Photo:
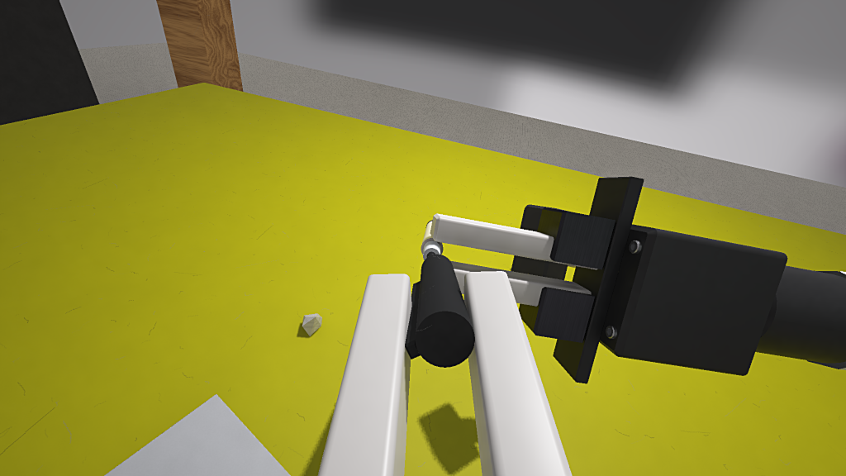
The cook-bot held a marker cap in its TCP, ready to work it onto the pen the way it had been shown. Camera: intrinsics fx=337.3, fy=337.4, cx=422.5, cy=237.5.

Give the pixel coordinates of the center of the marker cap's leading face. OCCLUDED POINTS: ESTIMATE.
x=437, y=269

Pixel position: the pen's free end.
x=431, y=262

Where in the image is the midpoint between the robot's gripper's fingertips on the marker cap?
x=437, y=296

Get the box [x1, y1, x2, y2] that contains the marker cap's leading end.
[421, 254, 453, 285]

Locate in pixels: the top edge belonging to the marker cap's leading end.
x=437, y=254

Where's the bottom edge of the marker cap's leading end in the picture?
x=437, y=285

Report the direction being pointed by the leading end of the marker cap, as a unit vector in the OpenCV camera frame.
[0.01, -0.14, 0.99]

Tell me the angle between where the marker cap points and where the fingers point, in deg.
23 degrees

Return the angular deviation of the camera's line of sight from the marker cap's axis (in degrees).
14 degrees

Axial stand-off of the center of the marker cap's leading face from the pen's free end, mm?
Can't tell exactly when looking along the axis: about 0 to 5 mm. A side view would help.

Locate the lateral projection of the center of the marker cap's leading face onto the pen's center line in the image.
x=431, y=262

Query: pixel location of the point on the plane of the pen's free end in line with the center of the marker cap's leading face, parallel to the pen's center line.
x=437, y=269

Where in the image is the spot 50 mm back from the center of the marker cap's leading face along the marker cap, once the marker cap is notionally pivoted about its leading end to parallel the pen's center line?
x=438, y=330

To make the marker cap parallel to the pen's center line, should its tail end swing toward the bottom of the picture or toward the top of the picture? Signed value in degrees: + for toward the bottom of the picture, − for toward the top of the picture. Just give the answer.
0

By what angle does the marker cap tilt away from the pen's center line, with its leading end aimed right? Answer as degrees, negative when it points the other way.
-1

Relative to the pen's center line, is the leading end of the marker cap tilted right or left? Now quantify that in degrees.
Left, 1 degree

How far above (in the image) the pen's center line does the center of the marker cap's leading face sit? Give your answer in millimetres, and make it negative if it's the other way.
-3

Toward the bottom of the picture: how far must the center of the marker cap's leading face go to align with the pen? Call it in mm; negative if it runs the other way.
-3

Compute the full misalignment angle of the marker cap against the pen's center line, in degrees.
1 degree

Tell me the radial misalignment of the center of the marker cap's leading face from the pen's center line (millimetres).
3 mm
